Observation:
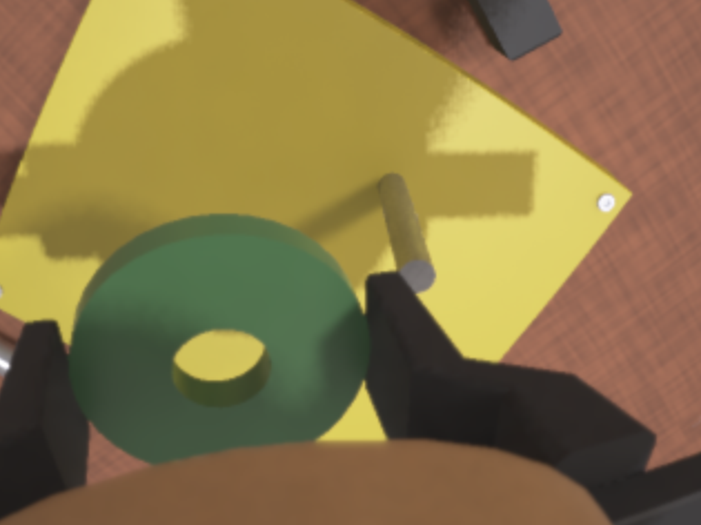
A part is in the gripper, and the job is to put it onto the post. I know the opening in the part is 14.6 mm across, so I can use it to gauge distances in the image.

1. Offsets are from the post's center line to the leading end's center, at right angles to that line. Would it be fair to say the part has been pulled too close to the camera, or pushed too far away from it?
pushed

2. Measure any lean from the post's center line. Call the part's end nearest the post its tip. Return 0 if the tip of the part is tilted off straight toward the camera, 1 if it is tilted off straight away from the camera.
0

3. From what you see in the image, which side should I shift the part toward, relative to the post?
The right

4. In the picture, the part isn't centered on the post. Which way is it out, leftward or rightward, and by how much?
Leftward, 32.3 mm

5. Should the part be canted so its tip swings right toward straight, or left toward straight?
Right

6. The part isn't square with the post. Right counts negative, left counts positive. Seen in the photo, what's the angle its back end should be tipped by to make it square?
12°
